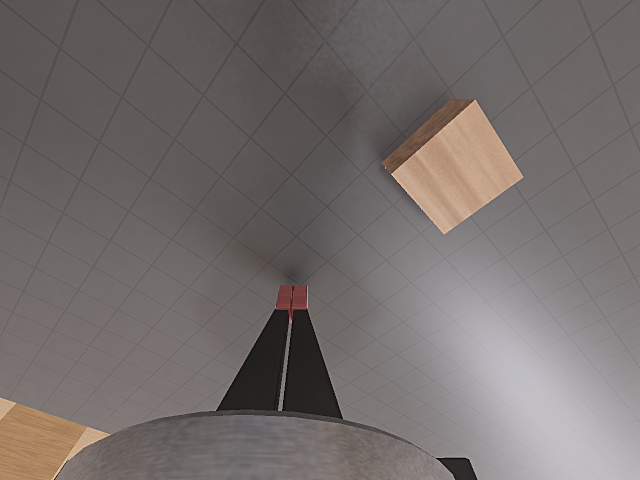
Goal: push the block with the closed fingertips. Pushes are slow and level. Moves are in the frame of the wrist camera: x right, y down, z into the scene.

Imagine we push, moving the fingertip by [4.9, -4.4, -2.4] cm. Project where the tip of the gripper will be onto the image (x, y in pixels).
[420, 186]

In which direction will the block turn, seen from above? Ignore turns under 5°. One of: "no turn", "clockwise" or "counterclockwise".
no turn
